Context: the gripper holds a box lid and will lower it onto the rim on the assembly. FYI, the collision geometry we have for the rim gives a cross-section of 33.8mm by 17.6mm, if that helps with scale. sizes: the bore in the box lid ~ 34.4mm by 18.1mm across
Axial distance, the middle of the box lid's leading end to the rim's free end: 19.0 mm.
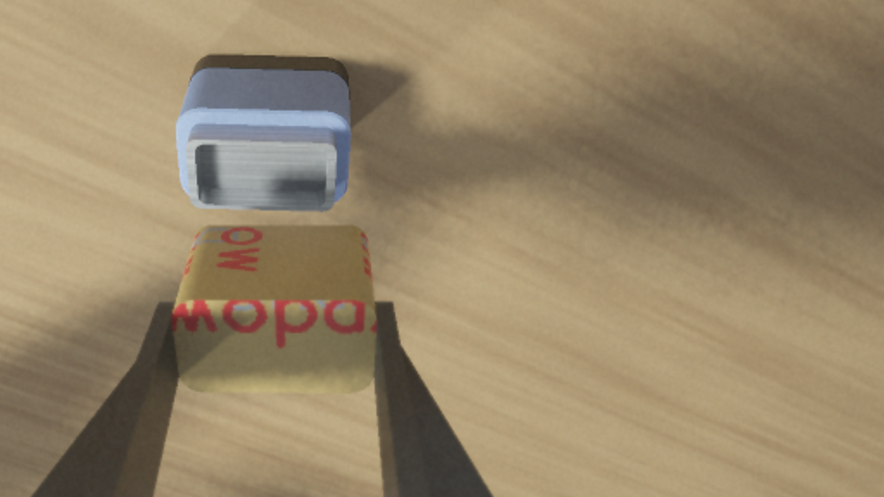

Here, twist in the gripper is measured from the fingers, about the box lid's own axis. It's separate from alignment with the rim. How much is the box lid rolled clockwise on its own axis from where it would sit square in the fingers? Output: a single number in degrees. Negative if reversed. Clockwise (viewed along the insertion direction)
0

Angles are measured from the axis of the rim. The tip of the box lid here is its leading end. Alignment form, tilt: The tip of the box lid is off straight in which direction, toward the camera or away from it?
The tip is off straight by 6° away from the camera.

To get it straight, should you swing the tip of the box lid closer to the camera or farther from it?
closer

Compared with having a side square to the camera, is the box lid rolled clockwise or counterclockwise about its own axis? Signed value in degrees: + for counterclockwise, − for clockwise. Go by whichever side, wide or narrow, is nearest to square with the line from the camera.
6

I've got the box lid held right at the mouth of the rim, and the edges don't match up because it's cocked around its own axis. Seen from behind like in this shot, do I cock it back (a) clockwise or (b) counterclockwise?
a

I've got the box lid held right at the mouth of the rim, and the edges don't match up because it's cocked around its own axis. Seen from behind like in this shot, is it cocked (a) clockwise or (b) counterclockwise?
b

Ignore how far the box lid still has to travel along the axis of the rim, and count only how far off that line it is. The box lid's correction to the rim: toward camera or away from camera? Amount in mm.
Toward camera, 11.3 mm.
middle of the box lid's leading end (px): (281, 268)
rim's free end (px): (261, 176)
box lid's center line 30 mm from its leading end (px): (275, 347)
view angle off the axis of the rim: 29°
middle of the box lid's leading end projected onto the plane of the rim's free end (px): (285, 221)
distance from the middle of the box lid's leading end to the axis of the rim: 13.0 mm
